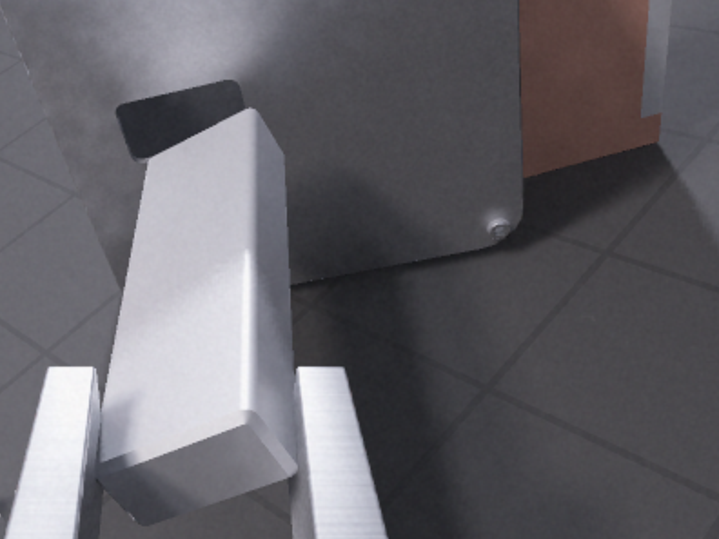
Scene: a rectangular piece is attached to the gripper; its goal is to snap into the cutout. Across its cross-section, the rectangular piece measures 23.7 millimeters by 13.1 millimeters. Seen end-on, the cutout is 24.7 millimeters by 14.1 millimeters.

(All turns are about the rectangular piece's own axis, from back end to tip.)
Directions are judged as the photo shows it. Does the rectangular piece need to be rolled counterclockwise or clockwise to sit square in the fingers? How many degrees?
clockwise, 31°
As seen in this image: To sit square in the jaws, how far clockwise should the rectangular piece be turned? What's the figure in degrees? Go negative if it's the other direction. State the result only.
31
